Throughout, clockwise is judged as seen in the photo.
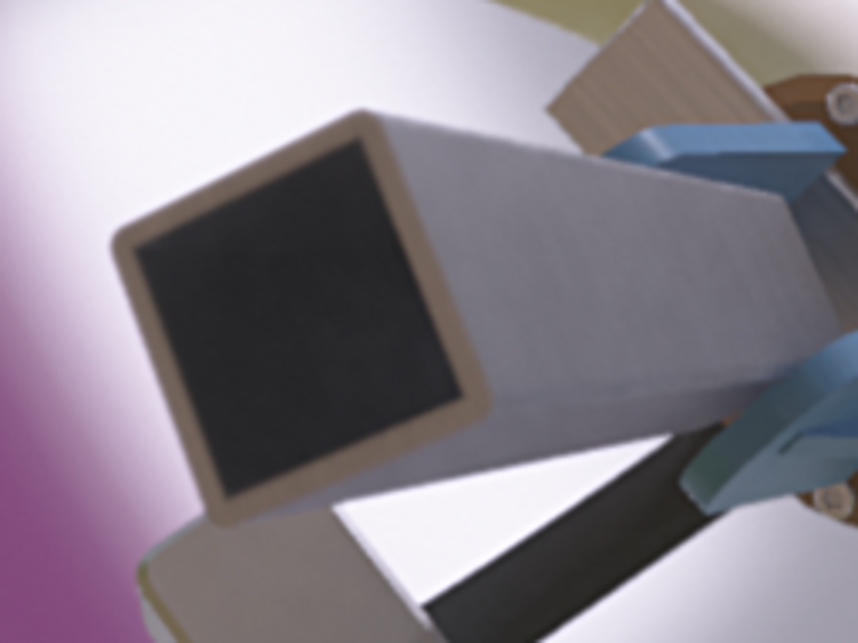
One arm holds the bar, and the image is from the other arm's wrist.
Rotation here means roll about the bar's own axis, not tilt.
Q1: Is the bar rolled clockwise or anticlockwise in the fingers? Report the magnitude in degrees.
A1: Clockwise, 19 degrees
